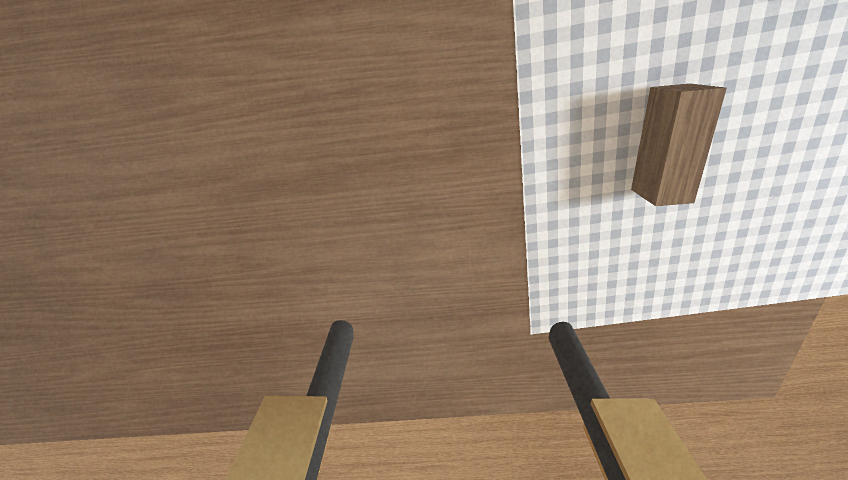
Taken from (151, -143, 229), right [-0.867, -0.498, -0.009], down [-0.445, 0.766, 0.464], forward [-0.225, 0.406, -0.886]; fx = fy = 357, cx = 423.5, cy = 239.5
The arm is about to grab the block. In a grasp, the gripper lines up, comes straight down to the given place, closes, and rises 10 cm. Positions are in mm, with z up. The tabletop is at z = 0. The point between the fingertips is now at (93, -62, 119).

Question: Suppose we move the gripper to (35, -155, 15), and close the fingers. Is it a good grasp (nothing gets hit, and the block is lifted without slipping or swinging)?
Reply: No

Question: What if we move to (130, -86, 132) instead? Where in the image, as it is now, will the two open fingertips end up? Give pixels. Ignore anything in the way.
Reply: (270, 264) and (514, 266)

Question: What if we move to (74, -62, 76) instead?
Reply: (402, 287) and (552, 288)

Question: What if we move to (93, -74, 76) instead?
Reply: (379, 255) and (536, 256)

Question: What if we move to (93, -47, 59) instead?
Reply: (361, 274) and (499, 275)

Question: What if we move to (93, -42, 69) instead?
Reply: (355, 291) and (497, 292)

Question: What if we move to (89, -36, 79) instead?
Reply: (353, 313) and (499, 314)

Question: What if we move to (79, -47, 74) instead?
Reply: (380, 300) and (524, 301)

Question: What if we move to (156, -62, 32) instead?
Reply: (282, 184) and (417, 184)
